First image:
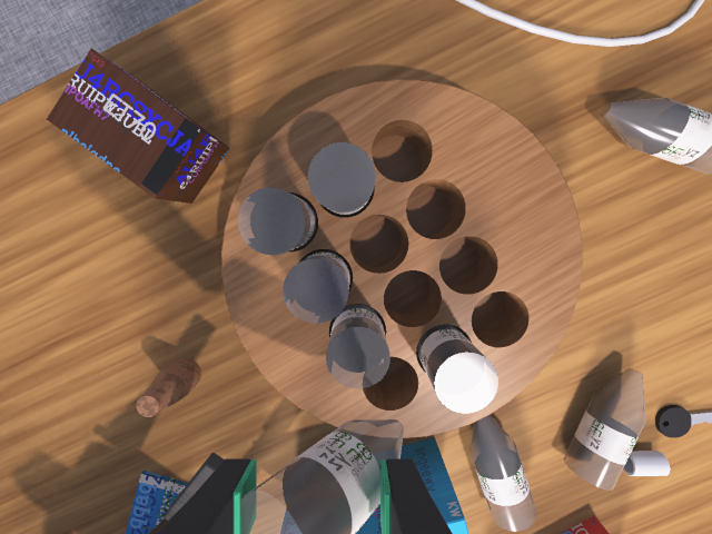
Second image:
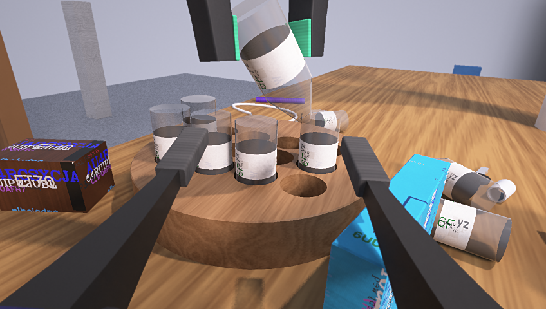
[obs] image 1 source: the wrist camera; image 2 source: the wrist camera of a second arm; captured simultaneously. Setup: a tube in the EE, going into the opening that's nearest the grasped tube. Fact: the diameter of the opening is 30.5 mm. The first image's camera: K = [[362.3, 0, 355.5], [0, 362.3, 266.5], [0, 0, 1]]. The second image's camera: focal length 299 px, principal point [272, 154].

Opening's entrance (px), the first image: [390, 383]
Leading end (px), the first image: [396, 427]
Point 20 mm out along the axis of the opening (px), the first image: [394, 401]
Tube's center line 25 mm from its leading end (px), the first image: [364, 457]
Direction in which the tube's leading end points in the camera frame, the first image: [0.56, -0.07, 0.82]
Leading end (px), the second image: [305, 119]
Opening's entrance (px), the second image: [303, 184]
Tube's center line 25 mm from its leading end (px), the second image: [287, 86]
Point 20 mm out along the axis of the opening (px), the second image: [305, 156]
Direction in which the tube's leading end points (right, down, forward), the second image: [0.45, 0.64, 0.62]
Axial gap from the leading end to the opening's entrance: 44 mm
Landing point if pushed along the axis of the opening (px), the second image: [300, 185]
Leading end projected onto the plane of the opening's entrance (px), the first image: [387, 382]
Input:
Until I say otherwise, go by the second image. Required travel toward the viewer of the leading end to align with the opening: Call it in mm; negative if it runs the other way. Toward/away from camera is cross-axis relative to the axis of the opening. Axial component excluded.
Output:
-1
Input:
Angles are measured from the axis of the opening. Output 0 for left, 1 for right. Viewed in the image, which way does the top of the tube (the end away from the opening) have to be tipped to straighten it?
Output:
1
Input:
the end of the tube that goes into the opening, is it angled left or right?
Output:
right
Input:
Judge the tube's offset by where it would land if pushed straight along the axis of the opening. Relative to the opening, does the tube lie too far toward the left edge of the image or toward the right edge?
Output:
It lies too far toward the left edge.
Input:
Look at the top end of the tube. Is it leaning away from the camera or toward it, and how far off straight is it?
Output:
Toward the camera, 24 degrees
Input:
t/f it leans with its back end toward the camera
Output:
true
